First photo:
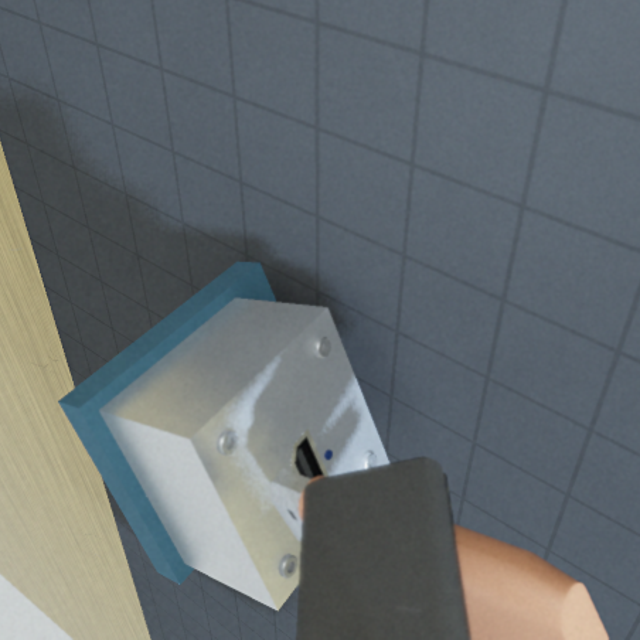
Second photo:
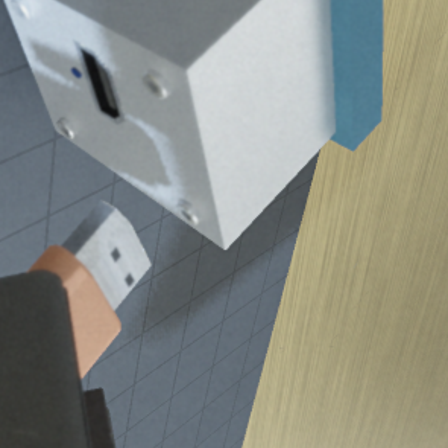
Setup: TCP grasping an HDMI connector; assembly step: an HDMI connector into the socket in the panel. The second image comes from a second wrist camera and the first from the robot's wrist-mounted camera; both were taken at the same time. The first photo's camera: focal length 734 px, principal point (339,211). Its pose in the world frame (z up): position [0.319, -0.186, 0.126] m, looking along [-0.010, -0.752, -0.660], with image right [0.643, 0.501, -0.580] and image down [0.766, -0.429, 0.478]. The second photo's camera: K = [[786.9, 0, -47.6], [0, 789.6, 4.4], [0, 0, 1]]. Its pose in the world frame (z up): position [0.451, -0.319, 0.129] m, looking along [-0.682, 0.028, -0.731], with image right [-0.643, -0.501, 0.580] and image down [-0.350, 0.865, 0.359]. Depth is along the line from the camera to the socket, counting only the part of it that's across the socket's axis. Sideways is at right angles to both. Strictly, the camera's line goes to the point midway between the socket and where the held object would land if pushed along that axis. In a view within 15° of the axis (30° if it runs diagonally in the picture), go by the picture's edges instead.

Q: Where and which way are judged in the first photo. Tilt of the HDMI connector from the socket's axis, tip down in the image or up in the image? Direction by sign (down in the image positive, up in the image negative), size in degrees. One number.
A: -2
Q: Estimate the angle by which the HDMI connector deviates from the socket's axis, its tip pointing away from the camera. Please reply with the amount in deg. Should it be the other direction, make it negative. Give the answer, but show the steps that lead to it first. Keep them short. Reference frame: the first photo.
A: Tip at (292,508)
50 mm back along its center line: (579,632)
If it were straight, that would be at (594,619)
The difference has a component of 11.3 px closer to the camera
At about 3.33 px/mm, that's 11.3 / 3.33 = 3.4 mm
Its back end leans asin(3.4 / 50) = 4° that way, so its tip points farther from the camera
Answer: 4
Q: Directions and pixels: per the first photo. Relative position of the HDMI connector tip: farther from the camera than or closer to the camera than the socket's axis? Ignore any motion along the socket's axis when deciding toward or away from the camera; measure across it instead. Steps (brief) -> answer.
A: The first photo: tip at (292,508), socket at (311,473)
The second photo: tip at (129,236), socket at (102,86)
Let g be the gap along the axis, d the offset away from the first photo's camera, and s the offset downward in the first photo
s ≈ 6.4 mm
In the first photo it looks -1.4 mm out along the axis: 0.75 g + 0.66 d - 0.02 s = -1.4
In the second photo it looks 17.5 mm across the axis (down is positive): -0.95 d + 0.31 s = 17.5
Solving: g = 12.7 mm, d = -16.3 mm
Answer: Closer
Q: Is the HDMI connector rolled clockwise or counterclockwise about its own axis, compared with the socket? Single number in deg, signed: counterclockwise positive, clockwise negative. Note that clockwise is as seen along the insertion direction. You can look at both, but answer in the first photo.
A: 6
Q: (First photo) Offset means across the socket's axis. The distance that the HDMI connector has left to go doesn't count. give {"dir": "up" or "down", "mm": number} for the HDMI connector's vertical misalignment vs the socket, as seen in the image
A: {"dir": "down", "mm": 6.4}
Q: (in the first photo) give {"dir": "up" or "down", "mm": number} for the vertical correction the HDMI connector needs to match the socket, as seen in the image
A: {"dir": "up", "mm": 6.4}
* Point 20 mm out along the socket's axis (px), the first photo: (395,500)
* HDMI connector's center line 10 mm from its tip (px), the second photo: (83,291)
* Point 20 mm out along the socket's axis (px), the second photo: (4,175)
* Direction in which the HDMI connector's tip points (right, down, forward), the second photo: [0.69, -0.64, 0.33]
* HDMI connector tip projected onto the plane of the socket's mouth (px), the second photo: (188,176)
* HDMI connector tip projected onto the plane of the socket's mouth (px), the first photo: (241,489)
